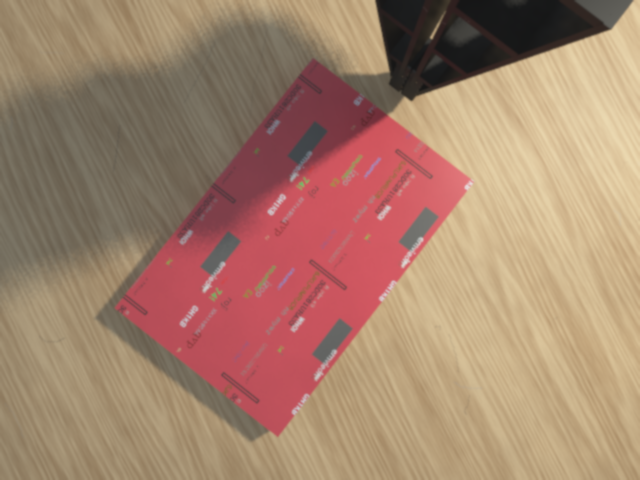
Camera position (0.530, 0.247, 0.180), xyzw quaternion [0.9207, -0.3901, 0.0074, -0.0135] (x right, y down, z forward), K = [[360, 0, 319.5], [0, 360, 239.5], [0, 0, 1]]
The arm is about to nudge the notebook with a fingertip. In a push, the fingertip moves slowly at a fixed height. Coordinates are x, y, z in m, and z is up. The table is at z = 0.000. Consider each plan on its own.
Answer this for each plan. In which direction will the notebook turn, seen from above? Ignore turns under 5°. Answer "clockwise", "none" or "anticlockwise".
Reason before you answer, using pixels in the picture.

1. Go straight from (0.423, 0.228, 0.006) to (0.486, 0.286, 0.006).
Center of mass: (296, 244)
Path: (191, 438) to (199, 259)
Looking along the push, its line passes 0.047 m left of the center of mass.
Pushing on the left turns it clockwise.
Answer: clockwise

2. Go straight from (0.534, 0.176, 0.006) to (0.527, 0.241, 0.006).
Center of mass: (296, 244)
Path: (430, 348) to (323, 264)
The line of the push goes through the center of mass.
That leaves almost no lever to turn it.
Answer: none

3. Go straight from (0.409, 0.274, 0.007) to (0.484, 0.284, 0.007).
Center of mass: (296, 244)
Path: (99, 394) to (196, 265)
Looking along the push, its line passes 0.032 m left of the center of mass.
Pushing on the left turns it clockwise.
Answer: clockwise
